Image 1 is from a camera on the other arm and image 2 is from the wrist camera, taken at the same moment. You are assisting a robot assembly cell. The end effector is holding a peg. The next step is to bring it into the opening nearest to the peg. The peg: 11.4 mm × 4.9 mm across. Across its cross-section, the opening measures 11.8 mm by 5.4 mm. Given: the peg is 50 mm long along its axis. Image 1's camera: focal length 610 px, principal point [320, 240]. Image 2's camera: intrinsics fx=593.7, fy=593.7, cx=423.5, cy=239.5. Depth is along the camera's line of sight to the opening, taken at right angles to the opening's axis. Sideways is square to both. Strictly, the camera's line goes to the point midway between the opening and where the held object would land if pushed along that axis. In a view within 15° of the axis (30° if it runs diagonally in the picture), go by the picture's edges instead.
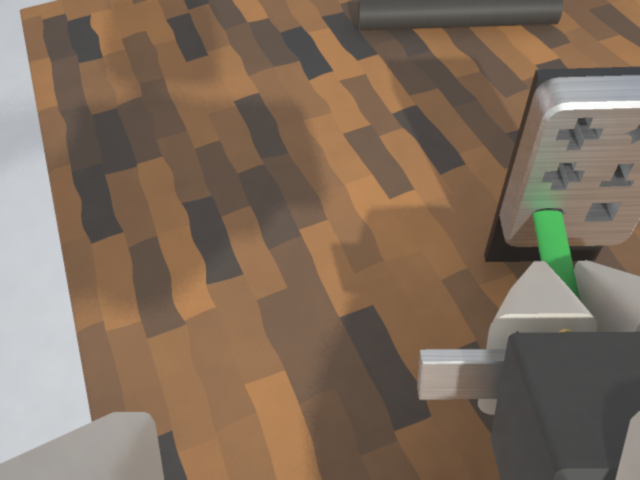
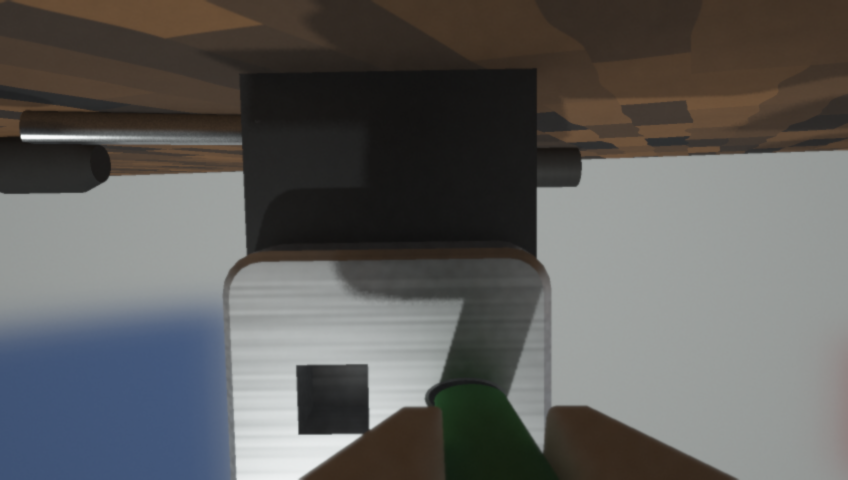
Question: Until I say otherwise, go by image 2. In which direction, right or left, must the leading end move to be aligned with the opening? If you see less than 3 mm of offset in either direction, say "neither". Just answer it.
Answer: neither
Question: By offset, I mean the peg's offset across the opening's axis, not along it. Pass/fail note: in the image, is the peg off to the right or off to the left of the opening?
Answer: Off to the right
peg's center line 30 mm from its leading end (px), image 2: [495, 466]
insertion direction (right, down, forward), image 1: [0.01, -0.79, 0.61]
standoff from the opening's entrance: 0 mm
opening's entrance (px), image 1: [548, 213]
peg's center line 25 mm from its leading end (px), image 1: [558, 269]
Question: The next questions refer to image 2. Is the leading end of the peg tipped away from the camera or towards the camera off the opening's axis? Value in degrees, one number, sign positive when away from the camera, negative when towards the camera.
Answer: +6
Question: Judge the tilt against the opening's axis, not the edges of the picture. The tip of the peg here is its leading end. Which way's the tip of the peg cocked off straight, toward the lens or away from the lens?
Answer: Away
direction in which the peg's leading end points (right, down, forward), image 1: [0.03, -0.86, 0.52]
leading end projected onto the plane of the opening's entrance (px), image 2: [470, 399]
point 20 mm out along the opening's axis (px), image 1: [560, 253]
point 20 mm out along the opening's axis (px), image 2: [475, 454]
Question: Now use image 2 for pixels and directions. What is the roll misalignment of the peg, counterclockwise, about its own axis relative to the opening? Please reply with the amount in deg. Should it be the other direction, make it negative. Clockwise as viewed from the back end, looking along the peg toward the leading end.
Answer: 0
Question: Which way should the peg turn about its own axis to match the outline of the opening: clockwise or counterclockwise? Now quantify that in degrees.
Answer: 0°
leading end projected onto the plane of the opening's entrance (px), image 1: [547, 213]
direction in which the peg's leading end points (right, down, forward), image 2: [-0.01, 0.04, 1.00]
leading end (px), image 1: [547, 213]
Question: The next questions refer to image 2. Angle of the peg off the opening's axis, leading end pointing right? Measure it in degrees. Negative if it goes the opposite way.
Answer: -2
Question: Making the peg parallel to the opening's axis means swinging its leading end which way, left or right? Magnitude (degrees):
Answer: right, 2°
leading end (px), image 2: [470, 400]
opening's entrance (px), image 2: [465, 398]
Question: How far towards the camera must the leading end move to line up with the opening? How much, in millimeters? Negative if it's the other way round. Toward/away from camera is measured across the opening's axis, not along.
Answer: 0
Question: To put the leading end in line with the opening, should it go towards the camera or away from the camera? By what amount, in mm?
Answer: 0 mm
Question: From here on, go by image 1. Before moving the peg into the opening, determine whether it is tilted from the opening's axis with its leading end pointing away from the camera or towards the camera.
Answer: towards
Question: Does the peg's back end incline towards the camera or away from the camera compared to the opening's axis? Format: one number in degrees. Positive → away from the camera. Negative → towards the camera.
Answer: +6
